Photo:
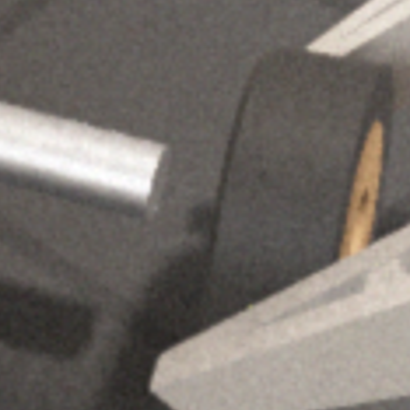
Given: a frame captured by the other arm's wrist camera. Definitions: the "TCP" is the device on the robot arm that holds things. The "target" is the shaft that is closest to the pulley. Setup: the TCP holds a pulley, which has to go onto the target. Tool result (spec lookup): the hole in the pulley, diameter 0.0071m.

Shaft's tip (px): (157, 184)
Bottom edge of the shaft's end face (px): (147, 222)
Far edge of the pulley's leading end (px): (265, 212)
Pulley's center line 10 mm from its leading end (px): (354, 227)
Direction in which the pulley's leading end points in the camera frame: [-0.96, -0.17, 0.22]
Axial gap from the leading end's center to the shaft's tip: 7.6 mm
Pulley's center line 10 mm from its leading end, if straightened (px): (353, 235)
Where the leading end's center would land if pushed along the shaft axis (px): (157, 183)

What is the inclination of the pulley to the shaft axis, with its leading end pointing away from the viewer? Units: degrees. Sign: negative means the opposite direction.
+1

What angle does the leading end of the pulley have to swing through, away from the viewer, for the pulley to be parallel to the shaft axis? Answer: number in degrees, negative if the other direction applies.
-1

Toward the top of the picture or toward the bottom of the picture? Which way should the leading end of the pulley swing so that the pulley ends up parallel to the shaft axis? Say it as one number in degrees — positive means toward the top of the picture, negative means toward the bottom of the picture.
+4

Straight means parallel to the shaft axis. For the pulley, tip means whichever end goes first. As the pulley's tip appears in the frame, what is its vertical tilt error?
Tip tilted down
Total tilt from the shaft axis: 4°
